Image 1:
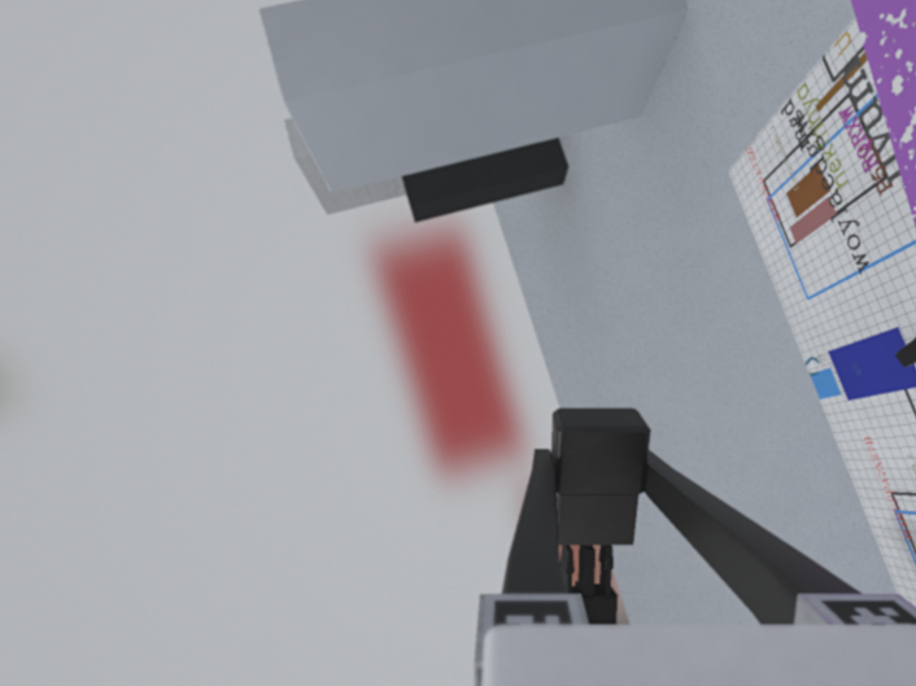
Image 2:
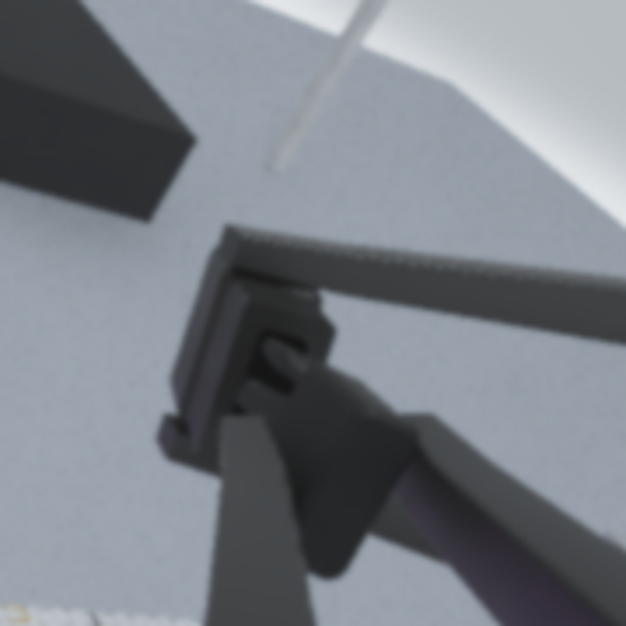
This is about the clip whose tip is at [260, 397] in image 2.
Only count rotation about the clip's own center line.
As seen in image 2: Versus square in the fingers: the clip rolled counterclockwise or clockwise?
Clockwise
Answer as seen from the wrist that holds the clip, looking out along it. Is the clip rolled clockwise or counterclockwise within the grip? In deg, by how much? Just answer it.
29° clockwise
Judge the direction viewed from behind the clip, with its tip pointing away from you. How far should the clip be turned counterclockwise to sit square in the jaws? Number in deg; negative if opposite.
29
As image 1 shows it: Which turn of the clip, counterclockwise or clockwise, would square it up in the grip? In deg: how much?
29° clockwise
